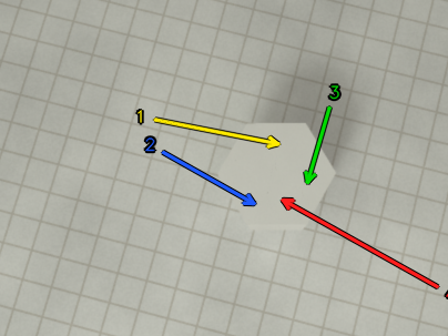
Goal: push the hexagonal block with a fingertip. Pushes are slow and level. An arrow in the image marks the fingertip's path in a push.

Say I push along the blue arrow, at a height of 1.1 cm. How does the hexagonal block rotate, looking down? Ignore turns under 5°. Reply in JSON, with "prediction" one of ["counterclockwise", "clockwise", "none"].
{"prediction": "counterclockwise"}
